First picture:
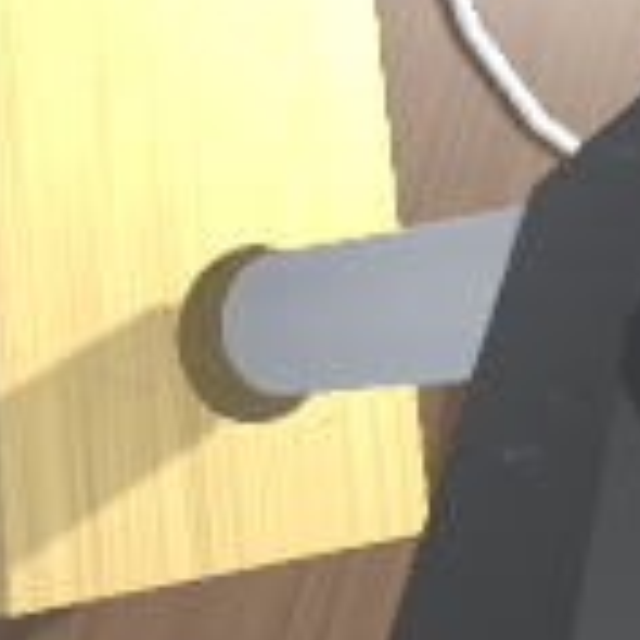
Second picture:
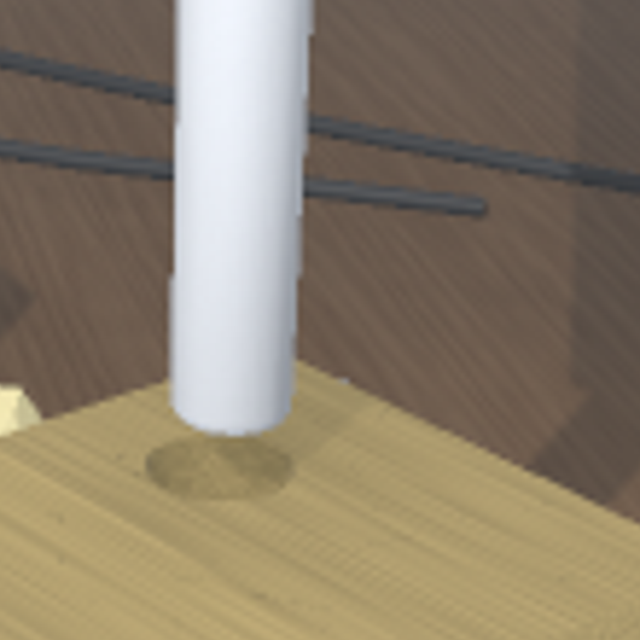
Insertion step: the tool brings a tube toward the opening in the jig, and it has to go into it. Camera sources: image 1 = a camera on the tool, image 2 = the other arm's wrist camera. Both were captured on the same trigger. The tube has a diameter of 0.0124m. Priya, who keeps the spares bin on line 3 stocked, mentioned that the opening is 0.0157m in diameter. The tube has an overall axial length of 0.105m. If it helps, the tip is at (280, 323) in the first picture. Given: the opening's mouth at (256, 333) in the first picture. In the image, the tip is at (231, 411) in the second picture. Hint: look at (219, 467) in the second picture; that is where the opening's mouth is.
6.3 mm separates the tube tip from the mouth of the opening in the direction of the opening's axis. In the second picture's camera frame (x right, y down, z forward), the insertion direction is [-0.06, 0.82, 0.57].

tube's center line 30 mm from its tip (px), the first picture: (450, 300)
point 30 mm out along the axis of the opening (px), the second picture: (225, 186)
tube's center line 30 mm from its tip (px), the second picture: (240, 123)
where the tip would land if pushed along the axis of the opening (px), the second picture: (229, 467)
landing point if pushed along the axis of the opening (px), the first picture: (248, 326)
